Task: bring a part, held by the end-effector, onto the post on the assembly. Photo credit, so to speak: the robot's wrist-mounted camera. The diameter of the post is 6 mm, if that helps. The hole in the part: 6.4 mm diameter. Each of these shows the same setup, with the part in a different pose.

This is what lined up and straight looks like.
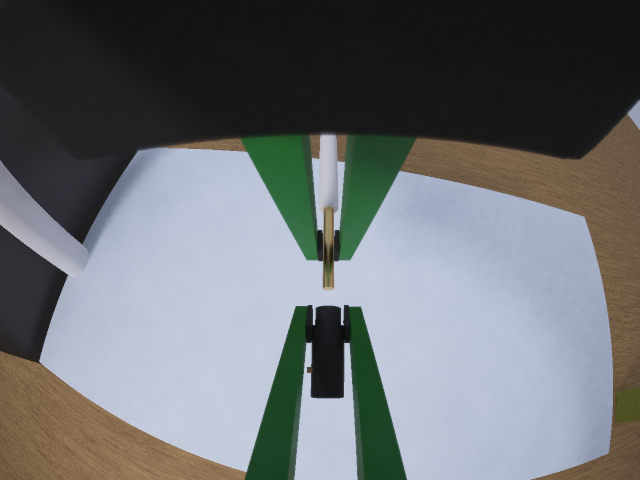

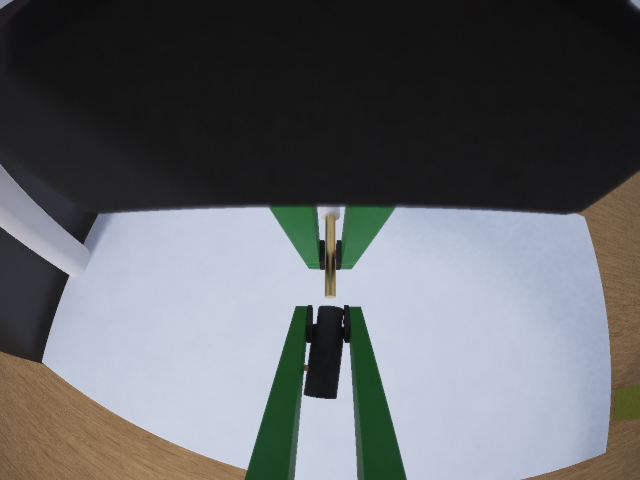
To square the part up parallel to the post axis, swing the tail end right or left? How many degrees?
right, 6.4 degrees
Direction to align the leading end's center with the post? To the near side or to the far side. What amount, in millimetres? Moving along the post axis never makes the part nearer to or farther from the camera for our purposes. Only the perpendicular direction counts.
far side, 4.2 mm
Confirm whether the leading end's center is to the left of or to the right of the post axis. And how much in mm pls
right, 0.5 mm
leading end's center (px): [331, 308]
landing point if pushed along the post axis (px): [331, 295]

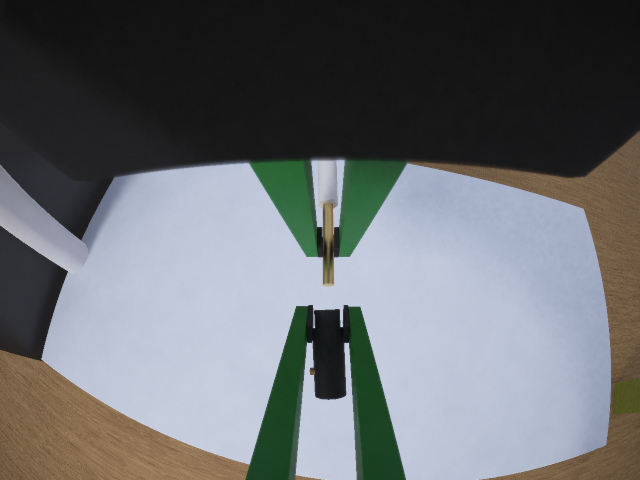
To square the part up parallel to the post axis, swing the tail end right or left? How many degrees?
left, 2.5 degrees
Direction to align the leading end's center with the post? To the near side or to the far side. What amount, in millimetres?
far side, 0.9 mm
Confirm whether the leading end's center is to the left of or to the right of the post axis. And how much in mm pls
left, 0.8 mm
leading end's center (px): [326, 309]
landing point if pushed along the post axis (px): [326, 284]

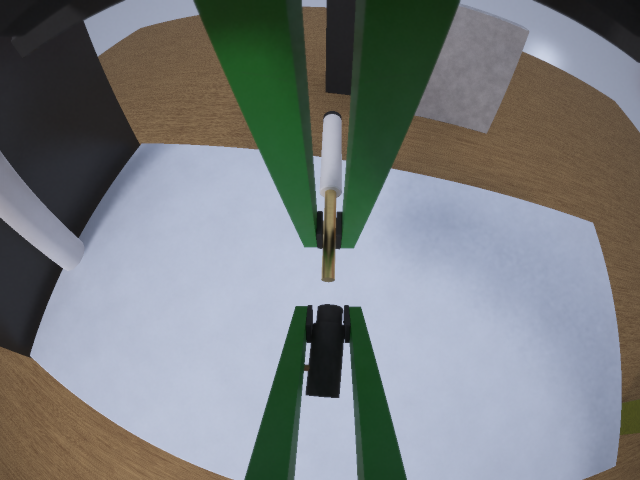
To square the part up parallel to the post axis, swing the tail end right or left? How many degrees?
right, 2.8 degrees
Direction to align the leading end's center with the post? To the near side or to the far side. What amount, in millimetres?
near side, 20.4 mm
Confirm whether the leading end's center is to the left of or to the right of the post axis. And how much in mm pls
right, 1.5 mm
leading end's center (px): [330, 307]
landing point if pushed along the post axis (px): [330, 293]

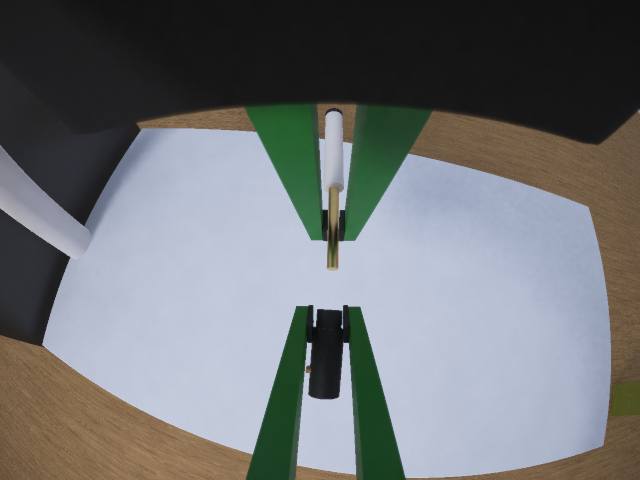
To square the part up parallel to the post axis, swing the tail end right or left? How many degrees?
right, 2.4 degrees
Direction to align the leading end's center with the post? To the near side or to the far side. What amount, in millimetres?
near side, 3.0 mm
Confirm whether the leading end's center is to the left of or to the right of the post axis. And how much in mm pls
left, 0.9 mm
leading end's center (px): [329, 309]
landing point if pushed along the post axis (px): [330, 270]
